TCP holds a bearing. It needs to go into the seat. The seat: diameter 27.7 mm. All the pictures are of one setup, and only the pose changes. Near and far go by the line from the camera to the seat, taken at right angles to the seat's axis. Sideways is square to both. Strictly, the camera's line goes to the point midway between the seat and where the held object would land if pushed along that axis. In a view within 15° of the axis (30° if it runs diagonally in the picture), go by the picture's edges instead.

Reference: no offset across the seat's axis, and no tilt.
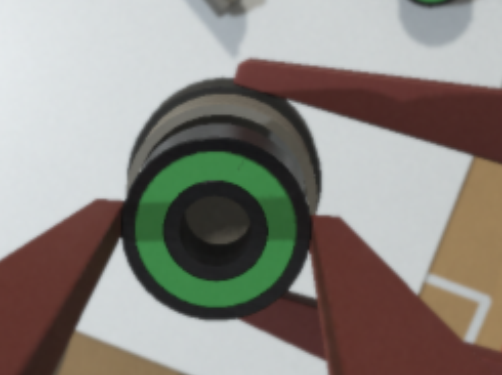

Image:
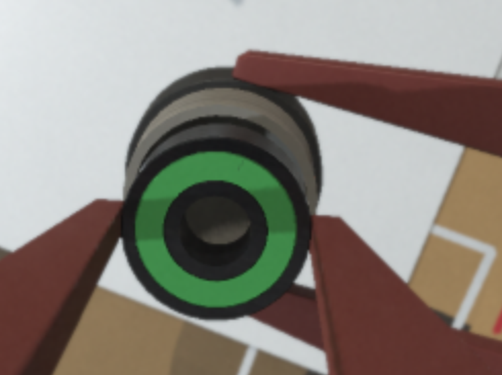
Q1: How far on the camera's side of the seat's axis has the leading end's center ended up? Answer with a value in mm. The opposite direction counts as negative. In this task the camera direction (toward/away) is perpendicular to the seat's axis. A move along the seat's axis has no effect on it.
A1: 0.0

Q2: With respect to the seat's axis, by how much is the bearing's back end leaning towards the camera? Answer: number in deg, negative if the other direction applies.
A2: 4.7

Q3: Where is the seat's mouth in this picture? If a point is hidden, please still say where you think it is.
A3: (219, 200)

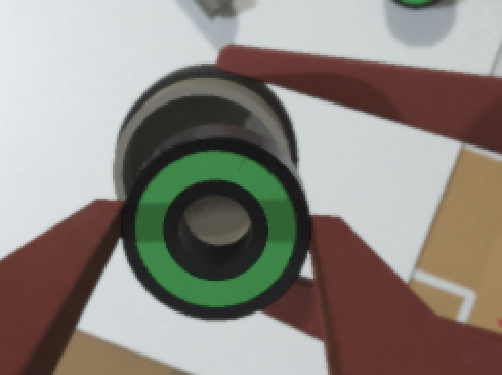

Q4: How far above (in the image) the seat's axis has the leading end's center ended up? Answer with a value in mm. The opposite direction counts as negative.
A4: -2.0

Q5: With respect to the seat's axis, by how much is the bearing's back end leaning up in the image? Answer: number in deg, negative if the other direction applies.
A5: 0.0

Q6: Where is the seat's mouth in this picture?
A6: (202, 175)

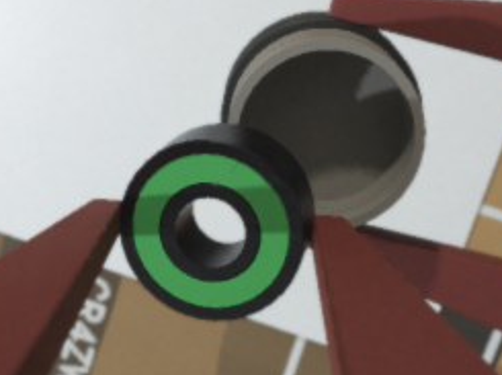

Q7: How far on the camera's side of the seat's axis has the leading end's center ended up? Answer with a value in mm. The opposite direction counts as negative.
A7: -9.0

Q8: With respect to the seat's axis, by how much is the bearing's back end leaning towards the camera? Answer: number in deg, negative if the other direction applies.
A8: 1.7

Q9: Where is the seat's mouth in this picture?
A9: (325, 138)

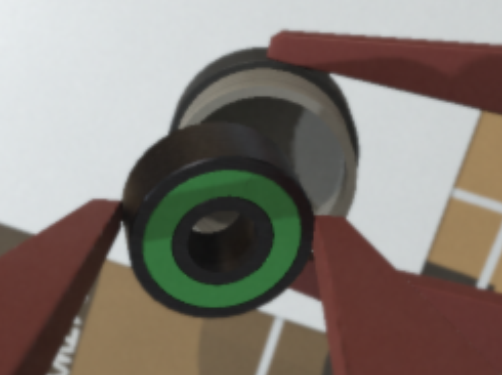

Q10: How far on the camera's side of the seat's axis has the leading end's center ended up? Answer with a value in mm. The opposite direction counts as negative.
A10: -0.5

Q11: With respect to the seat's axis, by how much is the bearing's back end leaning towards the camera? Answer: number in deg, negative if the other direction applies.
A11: -8.6

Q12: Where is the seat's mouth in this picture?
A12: (262, 178)

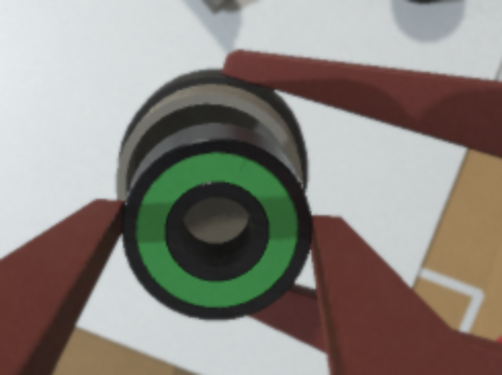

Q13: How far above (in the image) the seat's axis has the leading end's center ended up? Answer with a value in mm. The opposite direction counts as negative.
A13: -1.0

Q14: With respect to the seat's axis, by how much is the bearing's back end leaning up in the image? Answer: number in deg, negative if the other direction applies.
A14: -1.4

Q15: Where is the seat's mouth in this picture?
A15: (208, 187)

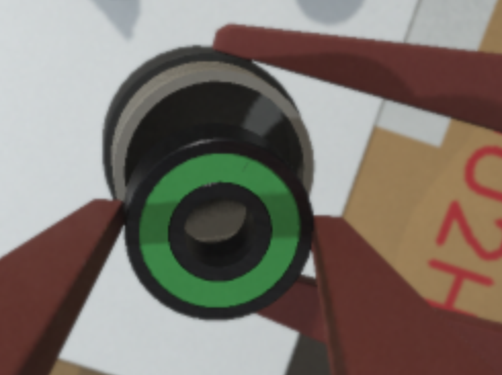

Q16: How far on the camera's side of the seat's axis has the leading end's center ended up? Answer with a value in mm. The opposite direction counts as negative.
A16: -5.2

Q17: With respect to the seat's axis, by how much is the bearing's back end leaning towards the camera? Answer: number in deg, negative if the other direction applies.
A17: -0.9

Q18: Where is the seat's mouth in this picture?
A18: (214, 171)

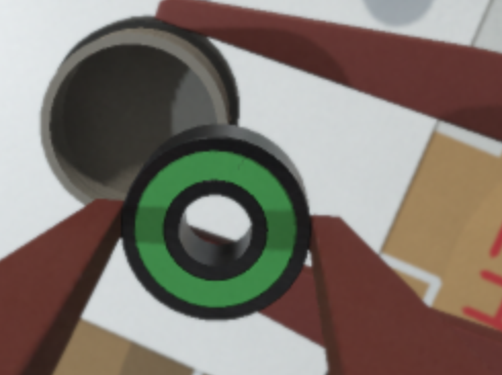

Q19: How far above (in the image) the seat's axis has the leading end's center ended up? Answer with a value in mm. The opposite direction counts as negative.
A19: -10.7

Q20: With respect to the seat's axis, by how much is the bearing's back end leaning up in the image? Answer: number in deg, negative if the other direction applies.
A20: 0.5

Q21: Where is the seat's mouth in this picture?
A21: (133, 129)
